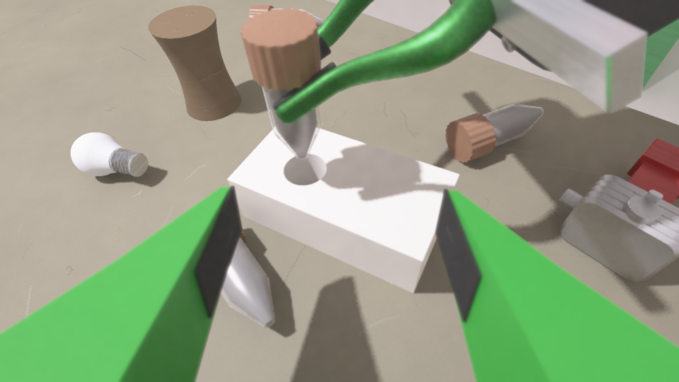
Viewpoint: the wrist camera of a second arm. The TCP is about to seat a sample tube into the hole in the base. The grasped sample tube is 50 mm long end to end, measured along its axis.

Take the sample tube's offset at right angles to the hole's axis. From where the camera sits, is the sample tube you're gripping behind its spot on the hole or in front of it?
In front
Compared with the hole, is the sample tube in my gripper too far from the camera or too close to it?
It's too close to the camera.
